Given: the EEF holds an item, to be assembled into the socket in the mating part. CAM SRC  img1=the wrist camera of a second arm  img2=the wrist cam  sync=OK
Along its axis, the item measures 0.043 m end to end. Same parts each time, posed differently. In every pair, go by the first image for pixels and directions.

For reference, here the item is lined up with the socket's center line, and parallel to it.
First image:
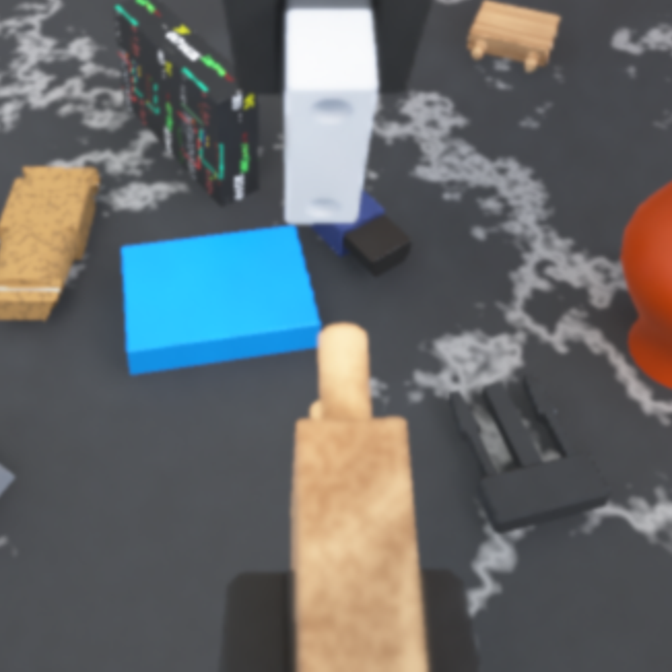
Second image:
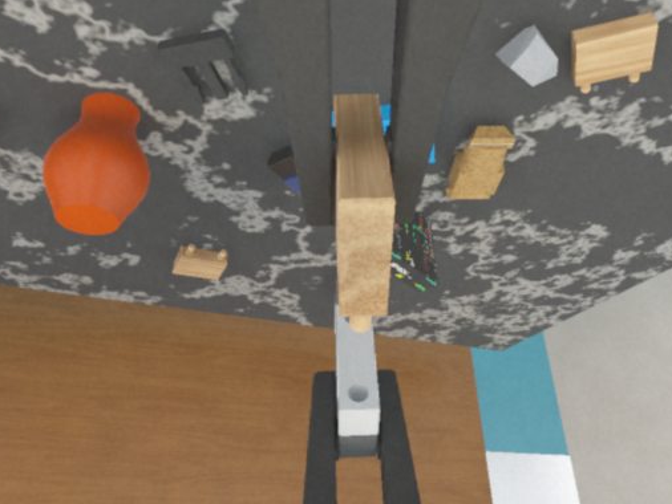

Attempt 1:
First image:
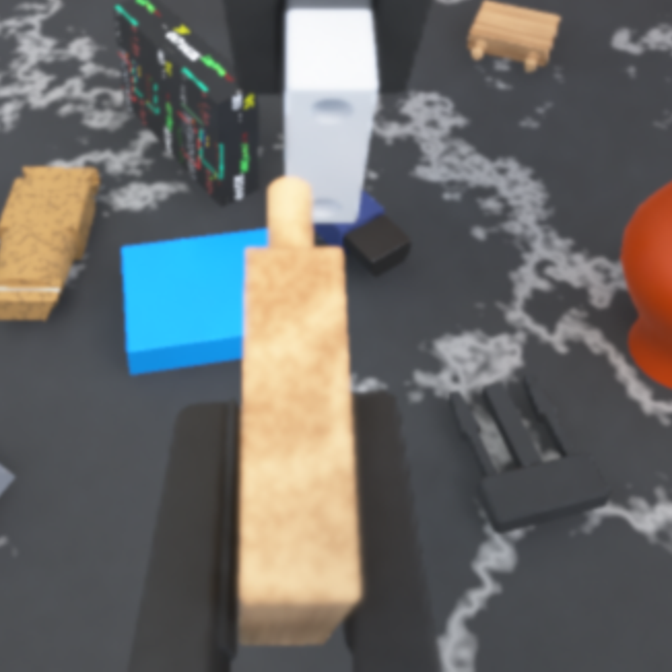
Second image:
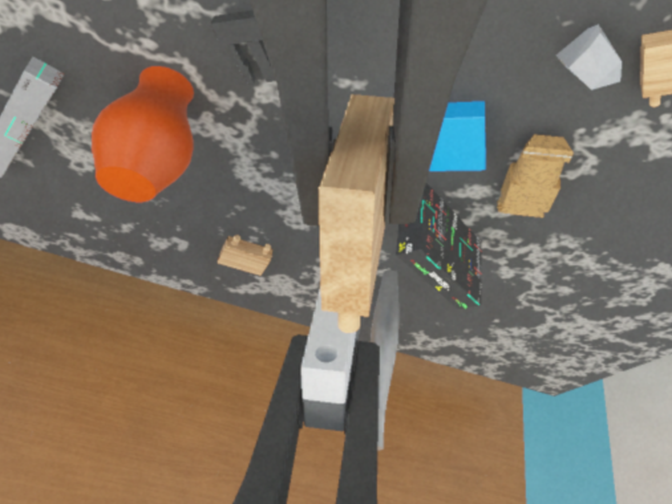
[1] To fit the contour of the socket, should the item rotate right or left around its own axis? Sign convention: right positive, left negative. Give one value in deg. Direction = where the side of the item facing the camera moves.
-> -2
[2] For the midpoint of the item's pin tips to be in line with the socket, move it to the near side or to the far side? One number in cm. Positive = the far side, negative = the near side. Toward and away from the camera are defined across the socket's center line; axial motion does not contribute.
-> -0.01
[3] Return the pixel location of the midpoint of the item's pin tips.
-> (285, 233)
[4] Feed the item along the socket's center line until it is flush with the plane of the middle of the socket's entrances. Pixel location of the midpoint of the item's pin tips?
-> (284, 164)

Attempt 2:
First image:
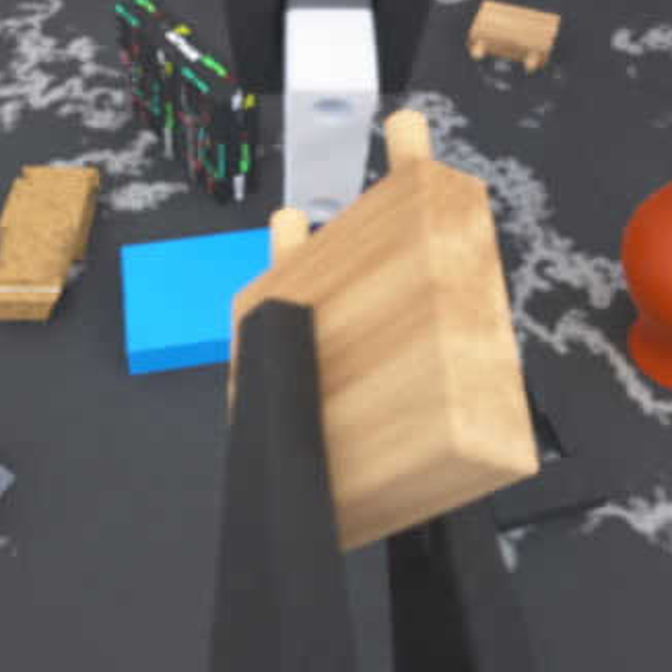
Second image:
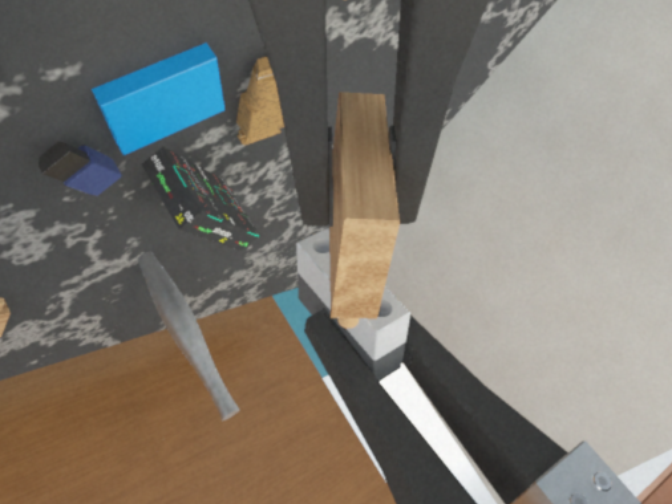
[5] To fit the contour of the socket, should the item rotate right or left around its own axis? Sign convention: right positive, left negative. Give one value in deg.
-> -34
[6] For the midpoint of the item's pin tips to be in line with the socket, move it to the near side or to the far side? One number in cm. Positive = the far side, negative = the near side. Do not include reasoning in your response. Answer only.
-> 0.09
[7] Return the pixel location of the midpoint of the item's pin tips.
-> (343, 170)
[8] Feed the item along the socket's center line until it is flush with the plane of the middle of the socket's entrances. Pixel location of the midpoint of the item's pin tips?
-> (343, 159)

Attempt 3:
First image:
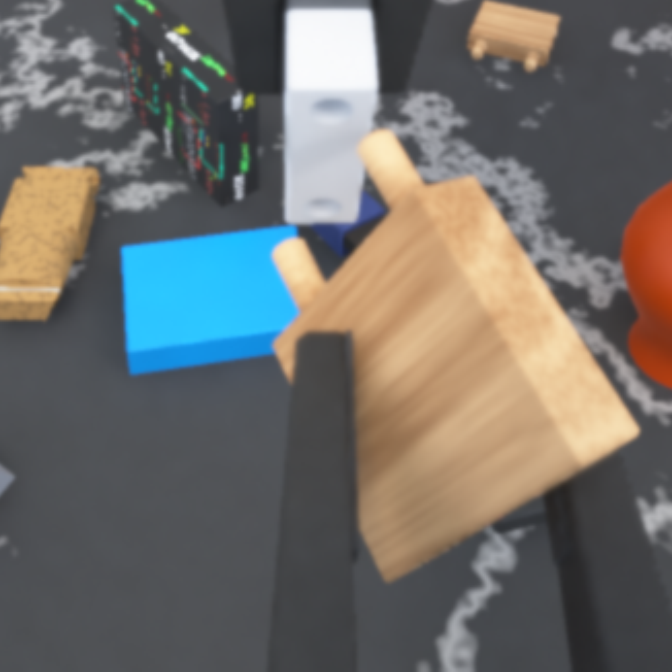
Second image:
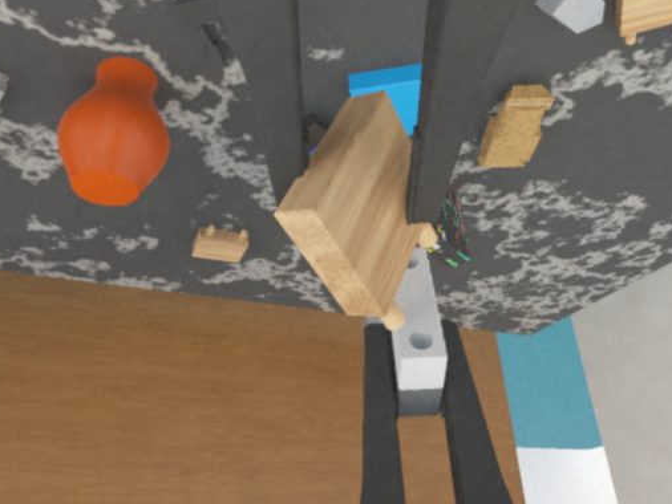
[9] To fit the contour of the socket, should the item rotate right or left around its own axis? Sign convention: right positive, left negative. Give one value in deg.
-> -27
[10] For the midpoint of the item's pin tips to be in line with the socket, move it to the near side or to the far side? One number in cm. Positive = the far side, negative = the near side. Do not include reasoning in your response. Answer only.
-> -0.27
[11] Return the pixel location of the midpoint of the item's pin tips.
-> (326, 195)
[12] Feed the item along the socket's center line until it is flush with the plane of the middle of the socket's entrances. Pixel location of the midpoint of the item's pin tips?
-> (325, 173)
